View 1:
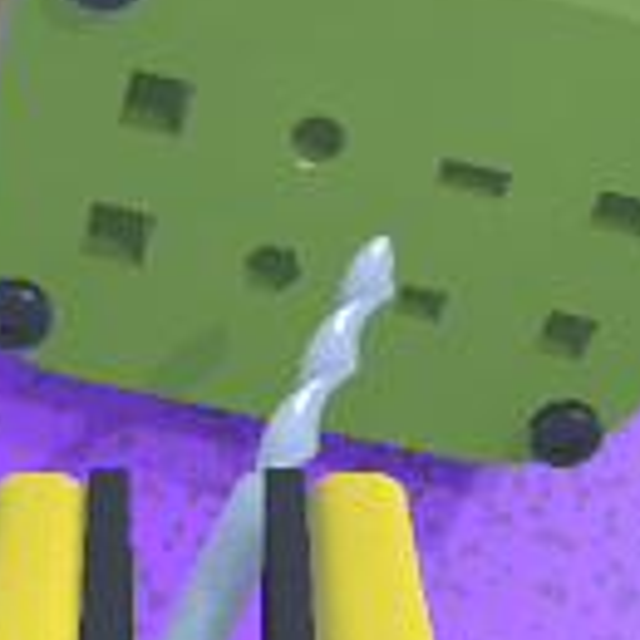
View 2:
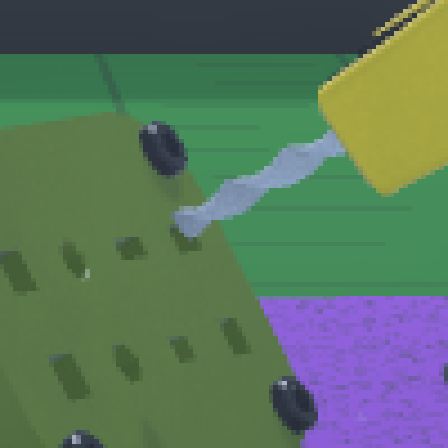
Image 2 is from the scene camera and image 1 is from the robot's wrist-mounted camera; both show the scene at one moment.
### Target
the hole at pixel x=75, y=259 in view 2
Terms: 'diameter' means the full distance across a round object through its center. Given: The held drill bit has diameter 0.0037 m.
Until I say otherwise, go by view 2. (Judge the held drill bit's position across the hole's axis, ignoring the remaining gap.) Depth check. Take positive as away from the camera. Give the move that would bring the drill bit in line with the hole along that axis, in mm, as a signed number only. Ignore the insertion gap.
-4.7
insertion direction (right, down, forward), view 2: [-0.75, 0.47, 0.47]
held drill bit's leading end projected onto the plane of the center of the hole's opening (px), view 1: [373, 177]
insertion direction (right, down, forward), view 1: [0.00, -0.70, 0.72]
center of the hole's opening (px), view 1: [316, 142]
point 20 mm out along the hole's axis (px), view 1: [329, 301]

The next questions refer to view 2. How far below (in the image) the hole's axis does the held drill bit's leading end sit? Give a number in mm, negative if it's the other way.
2.6

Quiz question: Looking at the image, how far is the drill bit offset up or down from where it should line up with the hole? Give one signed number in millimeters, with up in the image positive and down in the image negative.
-2.6 mm
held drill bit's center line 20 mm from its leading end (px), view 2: [305, 156]
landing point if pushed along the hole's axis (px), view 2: [106, 270]

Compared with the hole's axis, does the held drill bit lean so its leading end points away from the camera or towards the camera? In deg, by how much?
away, 19°
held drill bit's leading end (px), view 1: [382, 257]
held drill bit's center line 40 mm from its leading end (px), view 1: [201, 621]
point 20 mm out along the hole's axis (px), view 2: [225, 169]
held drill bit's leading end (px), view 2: [183, 224]

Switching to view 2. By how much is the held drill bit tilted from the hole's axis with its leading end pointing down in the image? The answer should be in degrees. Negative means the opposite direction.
-1
